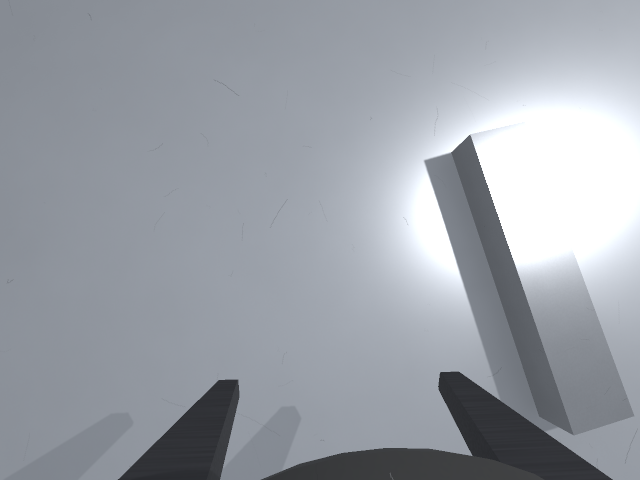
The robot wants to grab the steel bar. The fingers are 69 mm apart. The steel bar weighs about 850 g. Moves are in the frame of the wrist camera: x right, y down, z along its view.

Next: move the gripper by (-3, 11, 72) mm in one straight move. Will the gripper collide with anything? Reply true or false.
true

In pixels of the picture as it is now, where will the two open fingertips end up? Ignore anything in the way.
(265, 348) and (387, 344)
